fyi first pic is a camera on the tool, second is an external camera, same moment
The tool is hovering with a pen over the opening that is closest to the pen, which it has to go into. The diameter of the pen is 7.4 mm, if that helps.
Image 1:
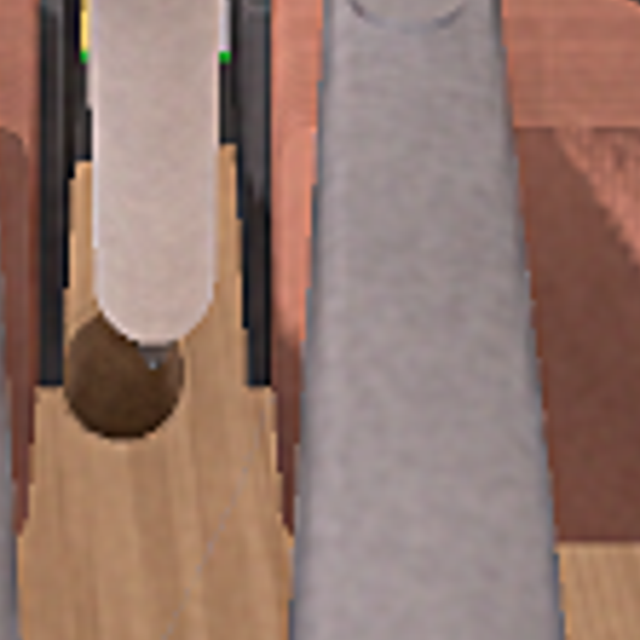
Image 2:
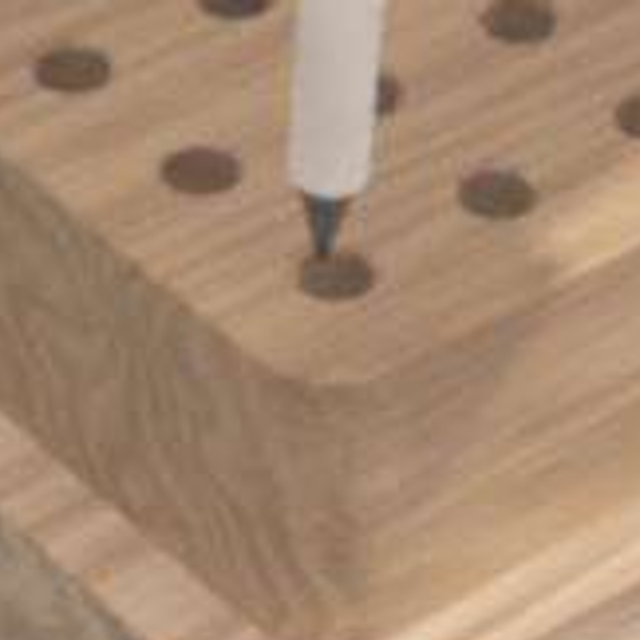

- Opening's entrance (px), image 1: [123, 367]
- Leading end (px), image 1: [154, 363]
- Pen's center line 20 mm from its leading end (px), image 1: [154, 178]
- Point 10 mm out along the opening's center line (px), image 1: [122, 266]
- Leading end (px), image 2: [321, 258]
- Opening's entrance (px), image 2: [333, 270]
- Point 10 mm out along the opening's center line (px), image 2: [334, 184]
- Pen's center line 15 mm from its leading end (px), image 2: [331, 124]
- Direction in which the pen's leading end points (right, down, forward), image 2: [-0.12, 0.69, 0.71]
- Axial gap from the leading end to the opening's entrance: 0.2 mm
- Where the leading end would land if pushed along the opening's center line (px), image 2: [321, 259]
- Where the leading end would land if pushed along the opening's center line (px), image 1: [154, 365]
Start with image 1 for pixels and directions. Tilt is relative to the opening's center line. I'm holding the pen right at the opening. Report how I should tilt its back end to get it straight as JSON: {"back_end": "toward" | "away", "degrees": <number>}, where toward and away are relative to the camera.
{"back_end": "away", "degrees": 4}
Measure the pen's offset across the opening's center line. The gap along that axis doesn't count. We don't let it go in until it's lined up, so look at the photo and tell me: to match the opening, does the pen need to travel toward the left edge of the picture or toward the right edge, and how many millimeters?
Toward the left edge, 2.0 mm
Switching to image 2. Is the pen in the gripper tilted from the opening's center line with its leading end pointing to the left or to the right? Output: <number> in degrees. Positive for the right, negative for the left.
-3
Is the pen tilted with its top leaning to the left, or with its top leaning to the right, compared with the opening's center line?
Right
